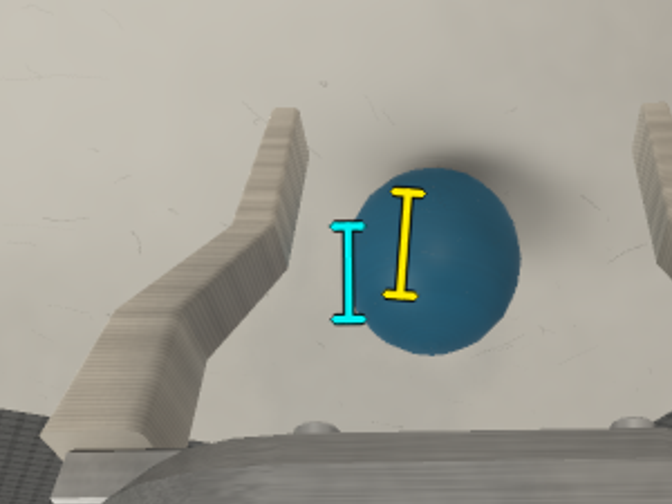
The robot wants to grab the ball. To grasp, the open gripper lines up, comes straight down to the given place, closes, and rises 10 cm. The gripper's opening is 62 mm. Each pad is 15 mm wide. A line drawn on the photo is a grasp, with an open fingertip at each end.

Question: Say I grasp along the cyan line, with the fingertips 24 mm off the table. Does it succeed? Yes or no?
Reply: No
